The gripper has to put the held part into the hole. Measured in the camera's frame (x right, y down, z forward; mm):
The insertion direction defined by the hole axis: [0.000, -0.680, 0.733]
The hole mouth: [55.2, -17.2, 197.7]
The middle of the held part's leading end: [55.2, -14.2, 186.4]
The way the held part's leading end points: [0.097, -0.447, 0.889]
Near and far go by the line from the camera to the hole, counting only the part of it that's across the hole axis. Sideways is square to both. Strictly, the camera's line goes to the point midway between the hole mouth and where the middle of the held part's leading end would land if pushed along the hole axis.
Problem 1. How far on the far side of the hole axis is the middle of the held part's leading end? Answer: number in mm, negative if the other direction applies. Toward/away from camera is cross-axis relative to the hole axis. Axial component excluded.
-5

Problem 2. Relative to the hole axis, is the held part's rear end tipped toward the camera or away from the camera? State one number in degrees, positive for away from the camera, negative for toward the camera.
-17

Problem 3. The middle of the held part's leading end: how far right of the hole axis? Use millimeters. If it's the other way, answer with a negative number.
2
